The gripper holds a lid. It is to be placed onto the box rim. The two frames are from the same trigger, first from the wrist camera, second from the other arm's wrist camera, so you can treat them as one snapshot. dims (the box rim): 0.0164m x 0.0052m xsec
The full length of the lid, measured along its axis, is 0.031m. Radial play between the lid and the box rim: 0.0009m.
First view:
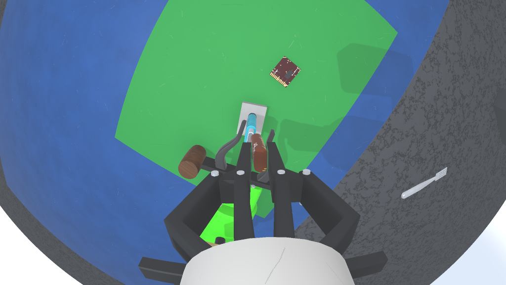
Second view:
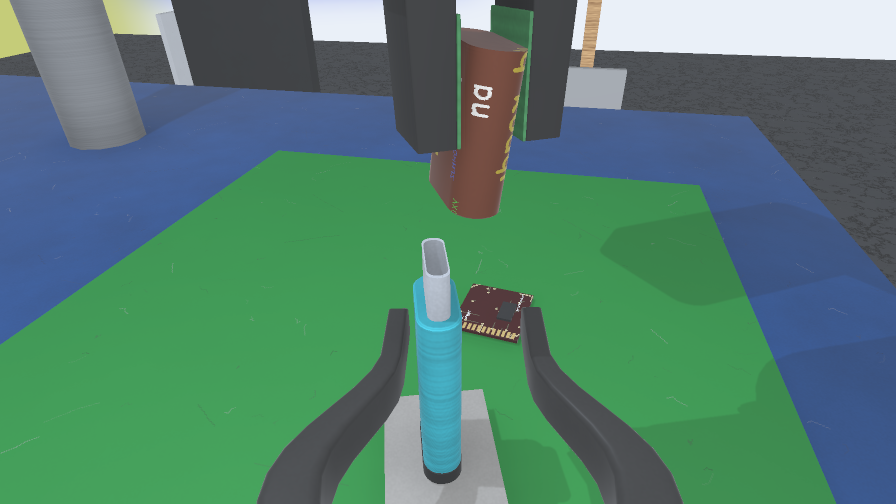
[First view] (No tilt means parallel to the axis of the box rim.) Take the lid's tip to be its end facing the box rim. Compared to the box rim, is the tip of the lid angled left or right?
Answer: Left.
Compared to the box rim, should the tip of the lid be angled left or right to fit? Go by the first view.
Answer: Right.
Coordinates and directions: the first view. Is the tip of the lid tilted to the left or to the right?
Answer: The tip is tilted to the left.
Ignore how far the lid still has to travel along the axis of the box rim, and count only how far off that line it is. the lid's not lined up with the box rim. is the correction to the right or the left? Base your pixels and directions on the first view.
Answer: to the left
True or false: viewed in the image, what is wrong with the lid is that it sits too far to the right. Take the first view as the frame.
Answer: True
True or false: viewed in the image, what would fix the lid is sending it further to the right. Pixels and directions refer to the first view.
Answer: False
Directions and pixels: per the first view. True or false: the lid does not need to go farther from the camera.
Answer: False
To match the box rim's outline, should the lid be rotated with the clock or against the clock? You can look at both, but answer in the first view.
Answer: with
